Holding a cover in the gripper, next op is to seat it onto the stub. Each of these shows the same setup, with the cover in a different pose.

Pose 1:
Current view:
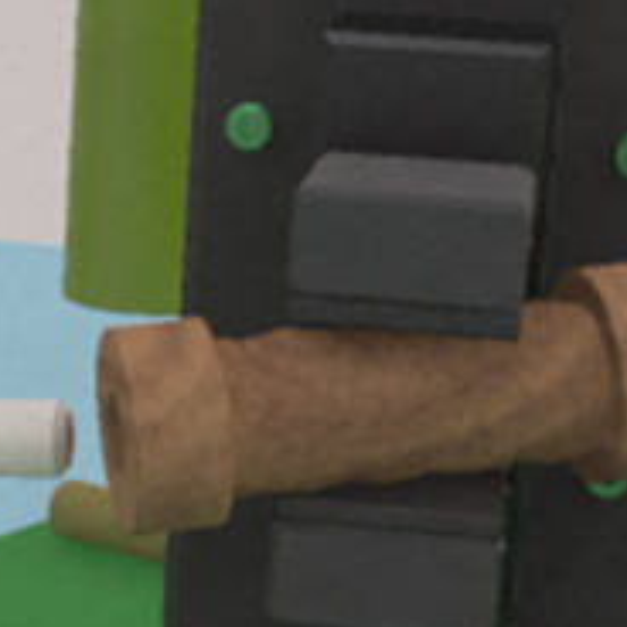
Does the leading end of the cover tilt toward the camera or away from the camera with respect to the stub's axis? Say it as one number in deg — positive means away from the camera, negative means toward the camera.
-19
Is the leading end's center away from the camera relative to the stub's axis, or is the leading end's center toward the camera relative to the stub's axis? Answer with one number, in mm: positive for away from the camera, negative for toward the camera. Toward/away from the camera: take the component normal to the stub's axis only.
-2.6
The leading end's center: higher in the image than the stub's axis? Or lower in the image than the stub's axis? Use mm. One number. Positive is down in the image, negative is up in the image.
-0.7
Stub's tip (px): (69, 439)
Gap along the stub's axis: 4.5 mm

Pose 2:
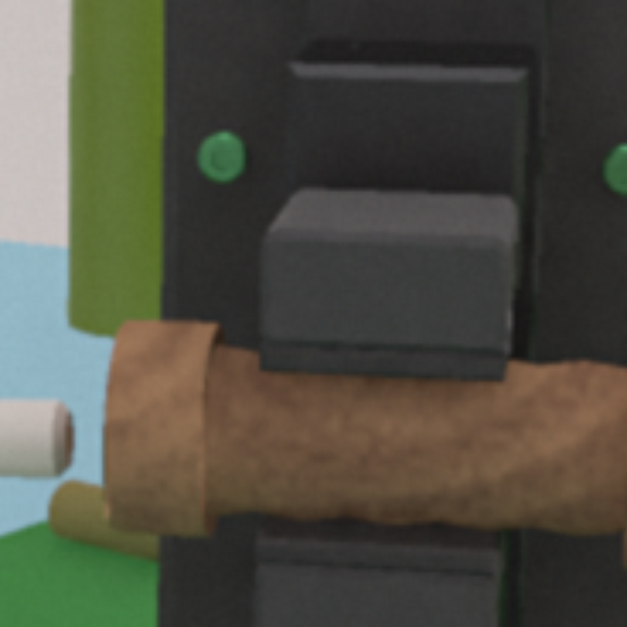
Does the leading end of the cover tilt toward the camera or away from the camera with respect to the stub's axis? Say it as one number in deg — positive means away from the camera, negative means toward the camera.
0
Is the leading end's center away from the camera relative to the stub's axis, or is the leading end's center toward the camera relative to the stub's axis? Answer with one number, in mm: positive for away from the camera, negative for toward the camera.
-4.9
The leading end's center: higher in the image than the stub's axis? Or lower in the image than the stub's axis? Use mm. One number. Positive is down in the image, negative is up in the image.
-1.2
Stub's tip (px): (69, 439)
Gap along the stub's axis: 5.3 mm

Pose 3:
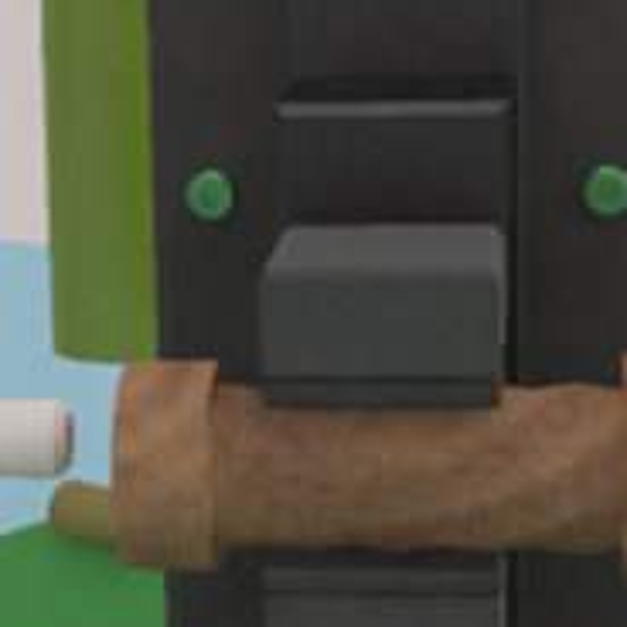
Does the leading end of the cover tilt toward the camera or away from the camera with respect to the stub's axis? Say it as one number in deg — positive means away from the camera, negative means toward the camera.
0
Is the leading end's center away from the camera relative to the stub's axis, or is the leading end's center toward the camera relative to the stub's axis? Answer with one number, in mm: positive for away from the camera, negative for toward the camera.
0.6
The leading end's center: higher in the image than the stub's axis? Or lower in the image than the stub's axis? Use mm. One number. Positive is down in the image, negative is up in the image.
2.3
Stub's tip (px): (69, 439)
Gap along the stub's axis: 5.0 mm
